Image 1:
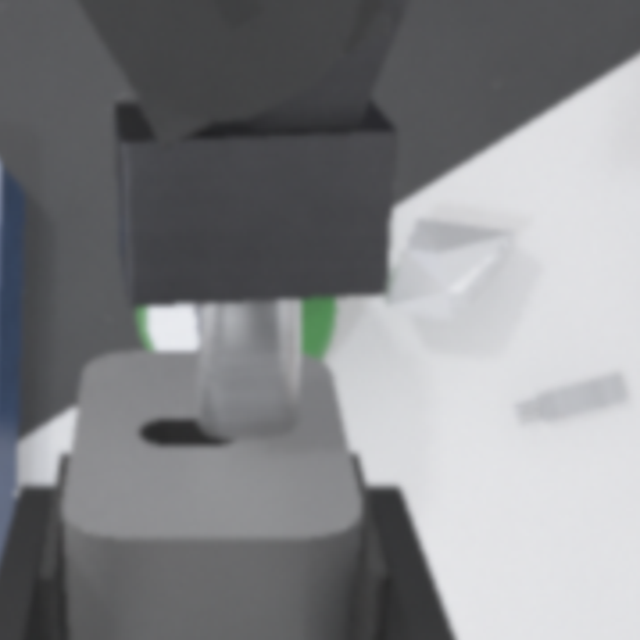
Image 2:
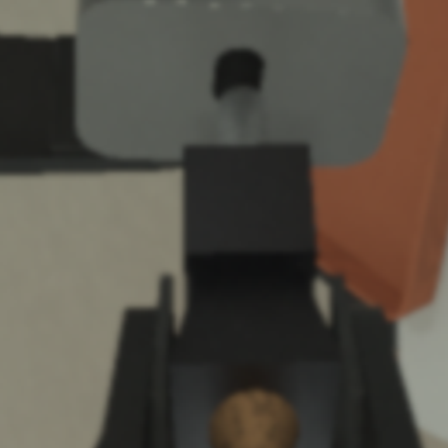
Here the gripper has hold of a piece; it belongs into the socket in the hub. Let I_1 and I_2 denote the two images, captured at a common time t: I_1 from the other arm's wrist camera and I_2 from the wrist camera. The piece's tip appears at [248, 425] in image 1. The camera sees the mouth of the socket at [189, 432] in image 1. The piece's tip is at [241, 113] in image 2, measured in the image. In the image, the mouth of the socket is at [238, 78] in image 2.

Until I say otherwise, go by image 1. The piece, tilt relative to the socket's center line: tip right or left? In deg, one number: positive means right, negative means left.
1

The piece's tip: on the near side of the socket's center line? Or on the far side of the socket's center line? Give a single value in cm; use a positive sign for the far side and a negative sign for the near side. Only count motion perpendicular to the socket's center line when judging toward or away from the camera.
0.14

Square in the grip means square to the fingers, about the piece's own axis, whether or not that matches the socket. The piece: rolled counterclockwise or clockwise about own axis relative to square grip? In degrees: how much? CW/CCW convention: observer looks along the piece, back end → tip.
0°

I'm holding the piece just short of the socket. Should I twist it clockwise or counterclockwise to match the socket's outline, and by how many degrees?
Clockwise, 5 degrees.
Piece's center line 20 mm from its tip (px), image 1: [249, 259]
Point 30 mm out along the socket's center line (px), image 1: [189, 174]
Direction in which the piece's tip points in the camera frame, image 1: [0.02, 0.87, 0.49]
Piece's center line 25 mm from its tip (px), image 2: [247, 252]
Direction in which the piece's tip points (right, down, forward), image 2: [-0.01, -0.80, 0.60]
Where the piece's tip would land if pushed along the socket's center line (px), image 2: [241, 112]
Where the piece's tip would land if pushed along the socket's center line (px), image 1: [248, 427]

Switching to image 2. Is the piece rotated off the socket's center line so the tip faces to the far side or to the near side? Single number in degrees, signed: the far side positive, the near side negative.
1

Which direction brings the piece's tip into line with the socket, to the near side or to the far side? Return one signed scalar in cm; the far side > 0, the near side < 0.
-0.69

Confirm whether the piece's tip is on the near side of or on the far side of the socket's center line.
Far side
